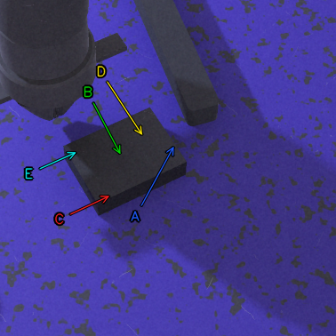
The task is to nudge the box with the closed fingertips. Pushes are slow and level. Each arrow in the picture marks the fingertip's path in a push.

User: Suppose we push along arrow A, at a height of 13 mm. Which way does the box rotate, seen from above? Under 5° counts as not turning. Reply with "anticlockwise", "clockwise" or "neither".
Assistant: anticlockwise
